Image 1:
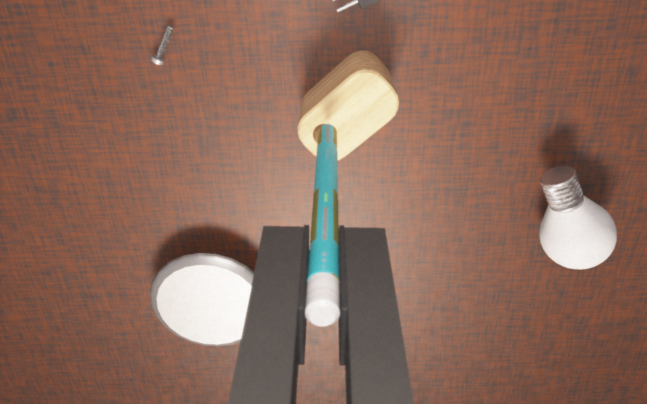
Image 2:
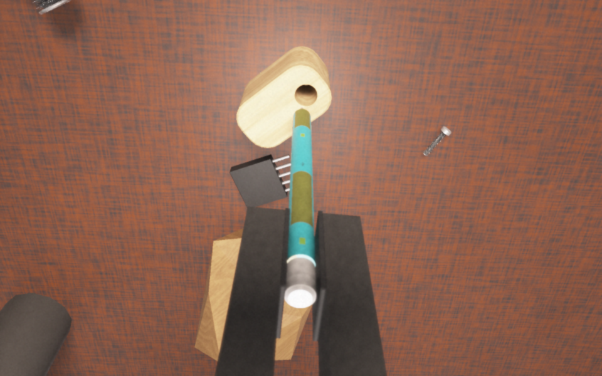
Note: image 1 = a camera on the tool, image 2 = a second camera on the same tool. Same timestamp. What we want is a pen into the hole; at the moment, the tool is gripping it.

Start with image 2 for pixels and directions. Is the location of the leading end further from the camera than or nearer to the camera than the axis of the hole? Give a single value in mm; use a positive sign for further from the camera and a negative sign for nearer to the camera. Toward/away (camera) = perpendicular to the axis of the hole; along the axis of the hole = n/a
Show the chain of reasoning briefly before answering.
Image 2: leading end at [301, 107], hole at [306, 95]
Image 1: leading end at [327, 123], hole at [324, 134]
Let g be the gap along the axis, d the offset away from image 2's camera, and s the offset to the right in image 2
s ≈ -1.8 mm
In image 2 it looks 5.6 mm out along the axis: 0.35 g + 0.94 d + 0.01 s = 5.6
In image 1 it looks -4.9 mm out along the axis: 0.39 g - 0.92 d + 0.1 s = -4.9
Solving: g = 1.1 mm, d = 5.6 mm
=> 5.6

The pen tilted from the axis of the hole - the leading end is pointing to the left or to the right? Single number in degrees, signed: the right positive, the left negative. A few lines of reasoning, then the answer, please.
Leading end at [301, 107]
50 mm back along its center line: [301, 159]
If it were straight, that would be at [301, 158]
The difference has a component of 0.4 px to the right
At about 2.68 px/mm, that's 0.4 / 2.68 = 0.1 mm
Its rear end leans asin(0.1 / 50) = 0° that way
=> 0
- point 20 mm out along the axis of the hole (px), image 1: [324, 154]
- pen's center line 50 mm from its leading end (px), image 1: [326, 175]
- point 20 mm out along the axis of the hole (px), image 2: [306, 112]
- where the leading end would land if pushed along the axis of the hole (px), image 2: [302, 106]
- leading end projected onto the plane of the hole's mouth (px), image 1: [327, 122]

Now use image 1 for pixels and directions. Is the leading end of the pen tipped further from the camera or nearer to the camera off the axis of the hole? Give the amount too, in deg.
further, 1°
